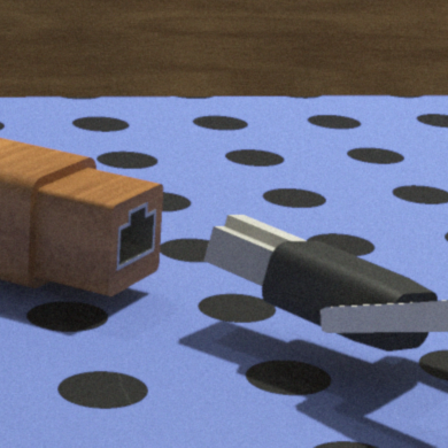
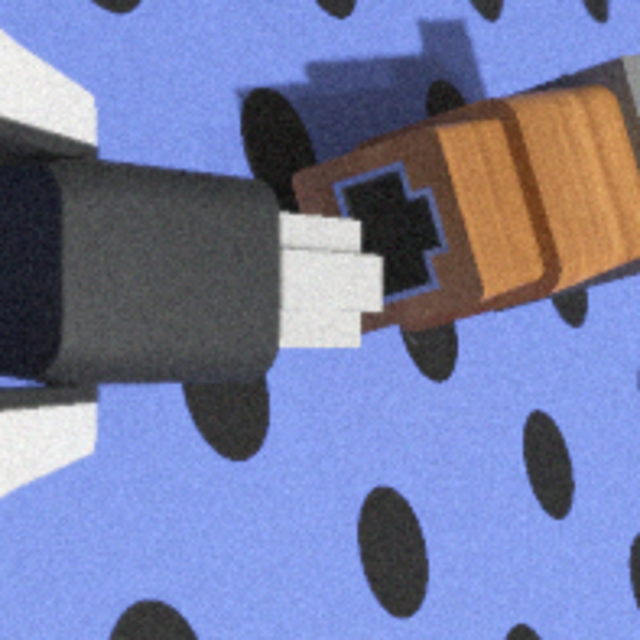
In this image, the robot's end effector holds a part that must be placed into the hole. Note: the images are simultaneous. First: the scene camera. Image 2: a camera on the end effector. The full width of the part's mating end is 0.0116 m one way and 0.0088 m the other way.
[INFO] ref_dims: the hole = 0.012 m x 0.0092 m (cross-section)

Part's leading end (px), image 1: (226, 243)
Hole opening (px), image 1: (136, 239)
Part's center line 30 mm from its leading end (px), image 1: (360, 299)
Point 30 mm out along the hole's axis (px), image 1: (282, 274)
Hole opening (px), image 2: (385, 235)
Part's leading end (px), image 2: (333, 285)
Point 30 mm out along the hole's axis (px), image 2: (231, 277)
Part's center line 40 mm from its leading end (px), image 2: (19, 270)
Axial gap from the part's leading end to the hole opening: 17.0 mm
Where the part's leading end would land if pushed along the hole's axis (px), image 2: (412, 260)
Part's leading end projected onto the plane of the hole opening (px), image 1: (146, 224)

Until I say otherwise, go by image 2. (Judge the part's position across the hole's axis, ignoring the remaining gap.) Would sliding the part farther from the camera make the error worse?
No

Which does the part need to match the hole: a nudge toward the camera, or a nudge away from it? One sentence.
It needs a nudge away from the camera.

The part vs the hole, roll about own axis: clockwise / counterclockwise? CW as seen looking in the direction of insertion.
Clockwise

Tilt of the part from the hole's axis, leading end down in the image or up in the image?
Down

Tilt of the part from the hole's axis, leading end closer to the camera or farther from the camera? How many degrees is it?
Closer, 5°

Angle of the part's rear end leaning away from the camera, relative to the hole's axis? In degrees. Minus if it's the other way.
5

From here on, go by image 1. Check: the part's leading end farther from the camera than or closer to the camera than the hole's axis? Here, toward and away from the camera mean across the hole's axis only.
Farther
